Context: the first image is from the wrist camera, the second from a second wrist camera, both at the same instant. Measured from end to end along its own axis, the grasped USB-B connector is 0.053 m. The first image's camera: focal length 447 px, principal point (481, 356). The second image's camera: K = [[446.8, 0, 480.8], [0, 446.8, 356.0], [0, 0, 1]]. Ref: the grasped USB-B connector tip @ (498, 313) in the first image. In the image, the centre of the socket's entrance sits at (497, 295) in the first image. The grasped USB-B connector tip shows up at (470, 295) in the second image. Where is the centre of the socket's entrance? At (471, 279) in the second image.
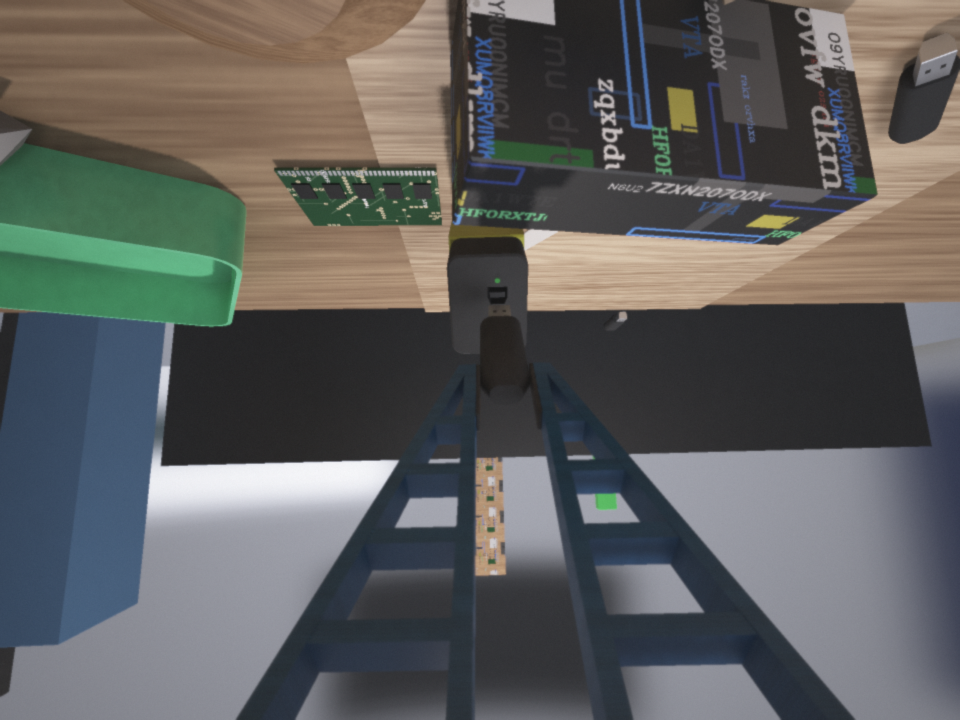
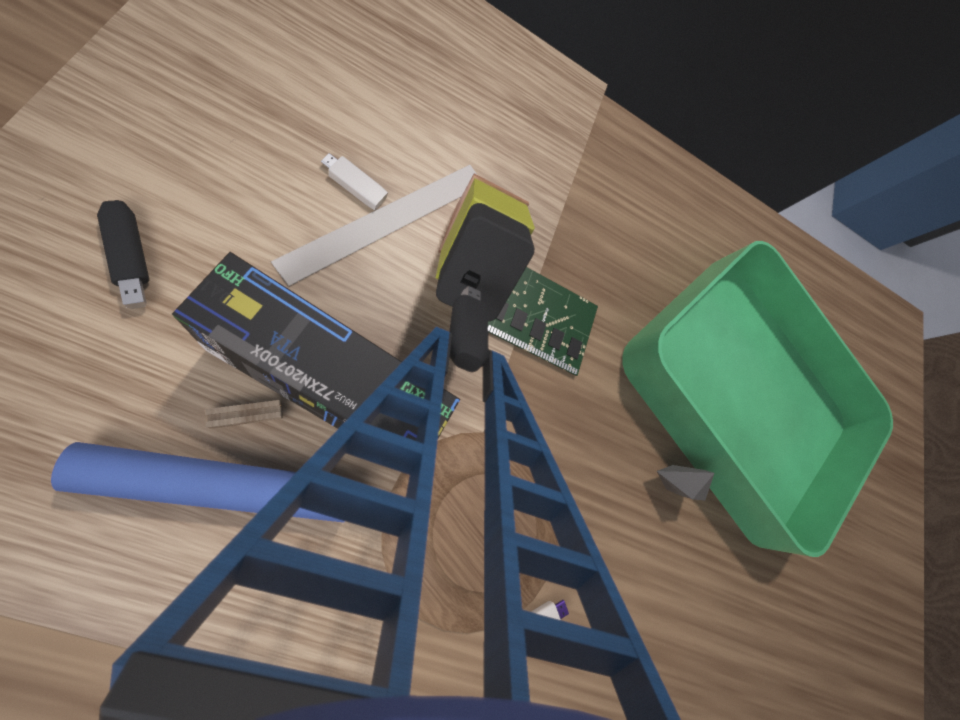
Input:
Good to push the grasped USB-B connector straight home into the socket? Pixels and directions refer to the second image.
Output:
Yes. It's lined up and straight, so slide it straight in.
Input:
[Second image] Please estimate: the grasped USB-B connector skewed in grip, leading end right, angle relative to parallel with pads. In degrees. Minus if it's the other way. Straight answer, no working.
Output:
0
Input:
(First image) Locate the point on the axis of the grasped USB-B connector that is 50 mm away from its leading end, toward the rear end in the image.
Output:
(505, 389)
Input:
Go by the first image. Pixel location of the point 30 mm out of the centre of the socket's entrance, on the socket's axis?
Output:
(500, 328)
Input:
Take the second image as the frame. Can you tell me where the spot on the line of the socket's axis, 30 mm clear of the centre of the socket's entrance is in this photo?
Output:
(470, 308)
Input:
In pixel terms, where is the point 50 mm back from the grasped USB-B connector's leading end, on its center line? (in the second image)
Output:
(467, 358)
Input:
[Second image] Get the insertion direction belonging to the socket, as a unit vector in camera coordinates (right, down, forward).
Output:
[0.00, -0.54, 0.84]
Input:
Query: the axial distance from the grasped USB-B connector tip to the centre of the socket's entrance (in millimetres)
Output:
17 mm
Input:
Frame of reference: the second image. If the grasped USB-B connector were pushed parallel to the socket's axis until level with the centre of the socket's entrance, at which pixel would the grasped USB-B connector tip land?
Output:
(471, 279)
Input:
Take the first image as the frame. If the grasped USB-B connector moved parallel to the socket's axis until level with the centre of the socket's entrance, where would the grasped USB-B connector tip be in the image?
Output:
(497, 295)
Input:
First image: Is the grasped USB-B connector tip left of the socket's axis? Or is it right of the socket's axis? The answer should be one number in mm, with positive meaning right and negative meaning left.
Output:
0
